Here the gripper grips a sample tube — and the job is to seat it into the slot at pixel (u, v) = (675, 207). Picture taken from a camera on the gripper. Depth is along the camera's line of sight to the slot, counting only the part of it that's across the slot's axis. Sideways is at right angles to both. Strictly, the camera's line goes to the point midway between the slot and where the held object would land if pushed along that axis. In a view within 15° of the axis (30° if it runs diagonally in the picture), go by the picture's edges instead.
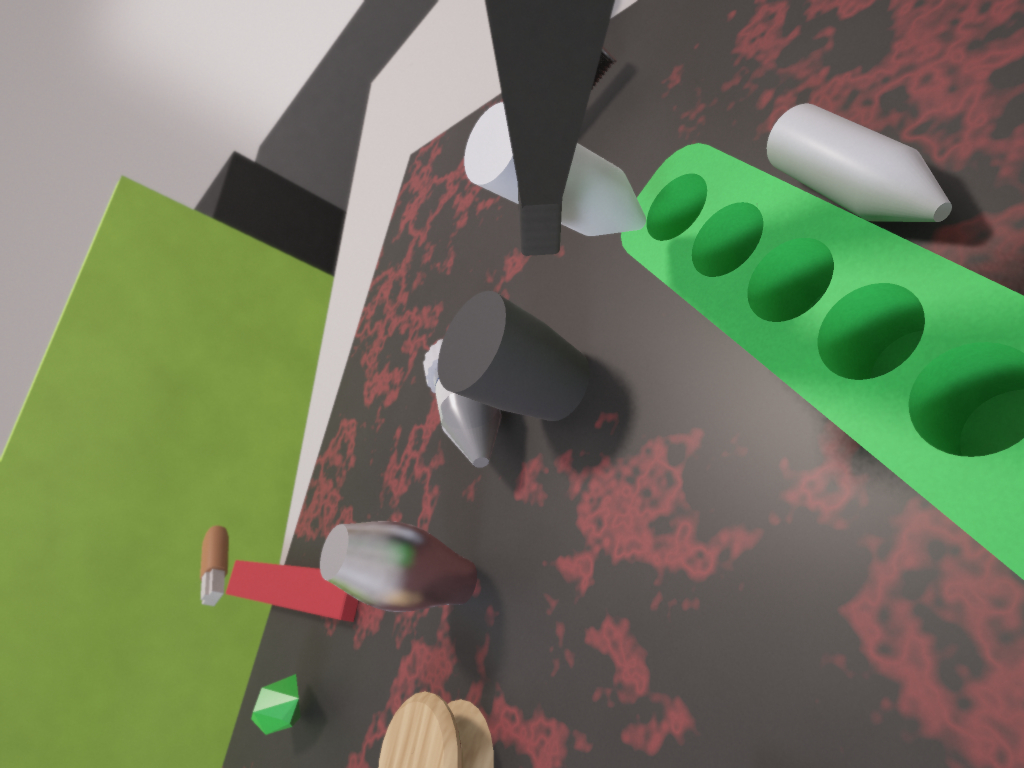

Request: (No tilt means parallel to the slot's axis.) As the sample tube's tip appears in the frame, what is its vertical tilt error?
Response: Tip tilted up

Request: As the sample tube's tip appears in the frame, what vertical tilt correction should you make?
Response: Tip tilted down

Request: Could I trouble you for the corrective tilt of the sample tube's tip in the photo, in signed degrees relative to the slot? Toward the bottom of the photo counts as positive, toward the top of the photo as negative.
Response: +5.3°

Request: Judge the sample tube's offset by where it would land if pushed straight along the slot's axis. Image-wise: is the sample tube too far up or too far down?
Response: Too far down

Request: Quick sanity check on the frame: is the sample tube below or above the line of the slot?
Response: Below

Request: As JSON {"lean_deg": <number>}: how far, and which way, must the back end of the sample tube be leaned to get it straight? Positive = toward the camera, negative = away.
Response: {"lean_deg": -10.5}
